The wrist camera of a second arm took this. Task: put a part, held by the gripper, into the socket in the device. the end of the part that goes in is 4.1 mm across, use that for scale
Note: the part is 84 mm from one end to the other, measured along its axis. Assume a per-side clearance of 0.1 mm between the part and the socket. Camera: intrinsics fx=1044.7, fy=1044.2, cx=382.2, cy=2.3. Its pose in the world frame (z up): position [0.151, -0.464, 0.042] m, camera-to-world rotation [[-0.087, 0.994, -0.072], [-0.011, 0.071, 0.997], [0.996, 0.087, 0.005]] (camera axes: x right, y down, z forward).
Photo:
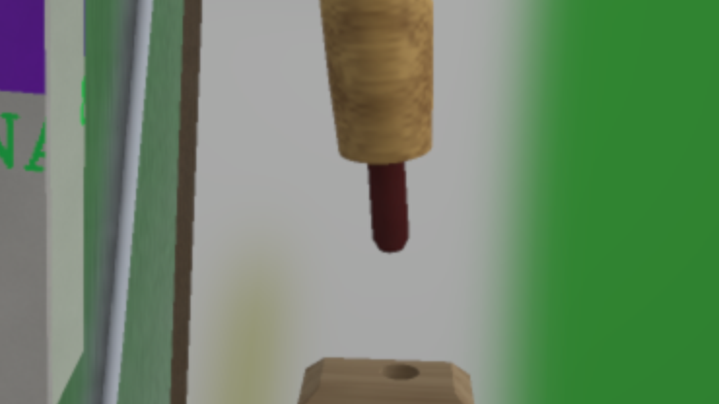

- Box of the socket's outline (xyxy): [380, 364, 419, 379]
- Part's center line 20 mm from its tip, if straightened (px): (397, 65)

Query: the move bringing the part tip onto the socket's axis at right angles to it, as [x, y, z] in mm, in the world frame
[0.0, -0.3, 1.3]
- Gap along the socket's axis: 13.7 mm
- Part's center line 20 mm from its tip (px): (380, 70)
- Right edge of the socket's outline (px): (419, 372)
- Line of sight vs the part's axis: 67°
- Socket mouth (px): (399, 371)
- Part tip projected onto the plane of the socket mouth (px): (387, 370)
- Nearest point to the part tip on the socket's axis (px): (403, 248)

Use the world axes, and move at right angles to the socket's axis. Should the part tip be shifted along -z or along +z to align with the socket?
+z

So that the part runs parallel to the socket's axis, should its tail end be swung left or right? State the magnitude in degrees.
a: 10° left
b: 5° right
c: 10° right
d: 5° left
b

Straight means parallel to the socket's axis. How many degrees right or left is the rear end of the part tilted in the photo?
5° left.

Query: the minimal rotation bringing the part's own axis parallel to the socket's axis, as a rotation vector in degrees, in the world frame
[0, 5, -8]

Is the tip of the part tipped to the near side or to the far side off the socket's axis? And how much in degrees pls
Far side, 8°

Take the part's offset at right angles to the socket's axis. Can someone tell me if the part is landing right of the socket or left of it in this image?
It's landing left of it.

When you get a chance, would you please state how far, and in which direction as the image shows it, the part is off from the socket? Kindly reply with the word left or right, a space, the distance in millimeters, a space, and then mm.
left 1.3 mm

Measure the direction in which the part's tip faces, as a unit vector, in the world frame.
[0.96, 0.24, 0.15]
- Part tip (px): (391, 247)
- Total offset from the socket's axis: 1.4 mm
